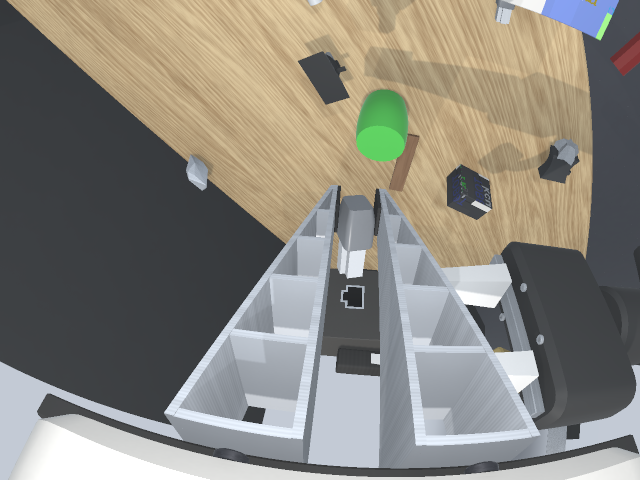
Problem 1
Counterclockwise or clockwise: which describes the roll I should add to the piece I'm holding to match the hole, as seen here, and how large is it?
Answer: Clockwise, 17.8°.
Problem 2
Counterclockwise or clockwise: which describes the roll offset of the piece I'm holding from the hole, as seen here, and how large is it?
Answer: Counterclockwise, 17.8°.
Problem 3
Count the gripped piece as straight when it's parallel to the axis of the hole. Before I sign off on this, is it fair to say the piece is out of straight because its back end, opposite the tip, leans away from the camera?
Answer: Yes
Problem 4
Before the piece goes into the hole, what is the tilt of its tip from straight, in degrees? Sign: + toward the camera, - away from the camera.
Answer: +8.9°
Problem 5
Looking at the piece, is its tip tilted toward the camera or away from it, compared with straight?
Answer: toward
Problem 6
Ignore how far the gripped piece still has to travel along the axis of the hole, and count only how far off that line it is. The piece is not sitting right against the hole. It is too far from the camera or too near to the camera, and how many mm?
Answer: Too near to the camera, by 1 mm.
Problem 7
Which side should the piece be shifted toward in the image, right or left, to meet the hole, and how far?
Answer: Right, 3 mm
